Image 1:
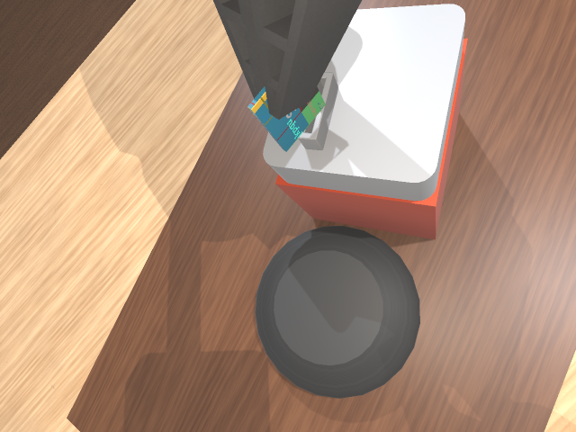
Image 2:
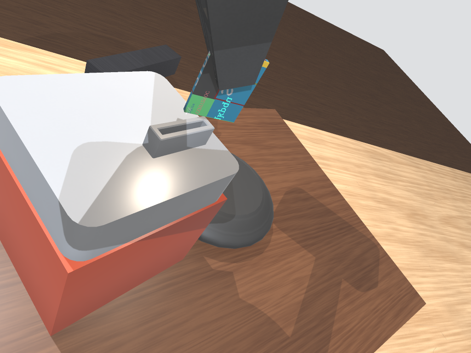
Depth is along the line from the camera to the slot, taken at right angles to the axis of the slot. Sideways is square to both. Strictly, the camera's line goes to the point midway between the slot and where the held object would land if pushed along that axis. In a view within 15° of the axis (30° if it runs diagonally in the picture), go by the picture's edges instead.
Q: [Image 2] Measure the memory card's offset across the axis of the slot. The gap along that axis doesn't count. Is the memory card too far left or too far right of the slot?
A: right

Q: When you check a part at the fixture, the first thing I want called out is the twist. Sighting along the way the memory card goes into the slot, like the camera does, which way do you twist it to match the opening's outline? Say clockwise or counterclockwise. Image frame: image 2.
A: counterclockwise

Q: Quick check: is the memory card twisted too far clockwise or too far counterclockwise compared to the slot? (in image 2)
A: clockwise

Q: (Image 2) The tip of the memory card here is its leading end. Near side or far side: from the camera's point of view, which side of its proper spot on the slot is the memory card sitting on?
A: Far side
